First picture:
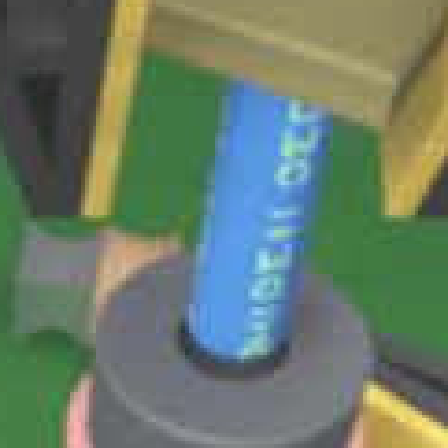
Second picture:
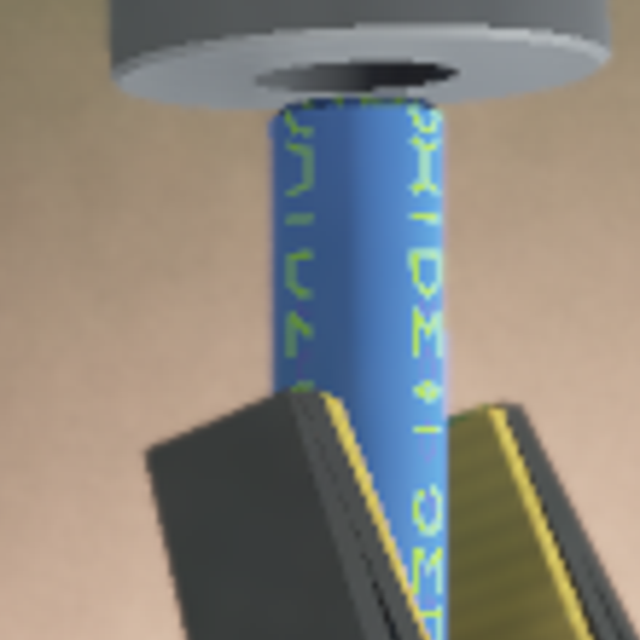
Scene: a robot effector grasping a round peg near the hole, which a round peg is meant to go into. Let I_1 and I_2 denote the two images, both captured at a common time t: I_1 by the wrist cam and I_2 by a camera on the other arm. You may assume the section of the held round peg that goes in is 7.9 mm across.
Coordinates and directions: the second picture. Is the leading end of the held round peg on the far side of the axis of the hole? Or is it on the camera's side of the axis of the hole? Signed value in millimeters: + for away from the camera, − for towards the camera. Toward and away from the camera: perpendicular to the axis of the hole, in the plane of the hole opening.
0.0
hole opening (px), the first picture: [233, 339]
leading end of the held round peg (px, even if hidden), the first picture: [236, 327]
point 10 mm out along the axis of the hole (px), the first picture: [252, 247]
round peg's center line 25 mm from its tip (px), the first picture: [288, 67]
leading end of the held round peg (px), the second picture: [354, 105]
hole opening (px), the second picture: [354, 77]
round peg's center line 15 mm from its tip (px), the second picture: [357, 425]
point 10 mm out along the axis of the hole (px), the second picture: [356, 290]
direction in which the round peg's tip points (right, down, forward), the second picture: [-0.01, -1.00, 0.00]
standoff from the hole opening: 1.3 mm
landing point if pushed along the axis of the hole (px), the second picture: [354, 77]
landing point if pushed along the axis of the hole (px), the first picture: [233, 339]
